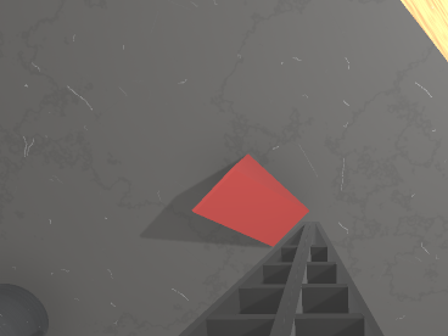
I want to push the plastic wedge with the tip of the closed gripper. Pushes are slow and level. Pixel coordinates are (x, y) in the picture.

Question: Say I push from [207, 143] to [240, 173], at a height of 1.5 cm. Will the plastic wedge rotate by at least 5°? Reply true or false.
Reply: true
